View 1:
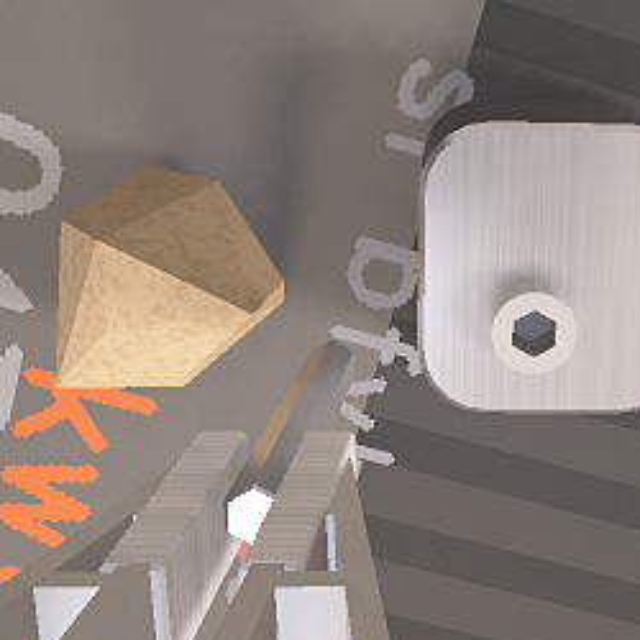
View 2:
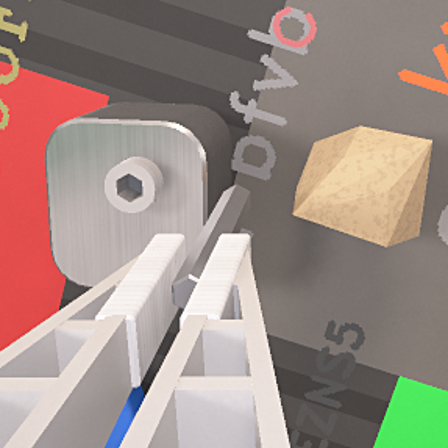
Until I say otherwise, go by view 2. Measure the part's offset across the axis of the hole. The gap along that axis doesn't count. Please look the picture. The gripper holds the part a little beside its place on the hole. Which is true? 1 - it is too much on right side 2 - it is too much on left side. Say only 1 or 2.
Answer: 1
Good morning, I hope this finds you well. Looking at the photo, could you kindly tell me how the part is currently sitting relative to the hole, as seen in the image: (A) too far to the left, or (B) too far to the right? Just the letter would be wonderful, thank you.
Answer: B
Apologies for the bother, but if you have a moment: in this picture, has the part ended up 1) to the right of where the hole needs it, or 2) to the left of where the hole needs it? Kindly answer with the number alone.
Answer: 1
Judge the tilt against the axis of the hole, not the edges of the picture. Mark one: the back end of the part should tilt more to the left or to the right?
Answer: left
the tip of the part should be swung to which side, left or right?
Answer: right
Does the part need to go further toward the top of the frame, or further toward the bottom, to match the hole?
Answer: Further toward the bottom
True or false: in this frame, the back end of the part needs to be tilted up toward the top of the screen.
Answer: True
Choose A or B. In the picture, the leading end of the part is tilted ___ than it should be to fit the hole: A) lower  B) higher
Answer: B
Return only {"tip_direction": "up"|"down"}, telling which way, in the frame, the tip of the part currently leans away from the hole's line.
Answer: {"tip_direction": "up"}
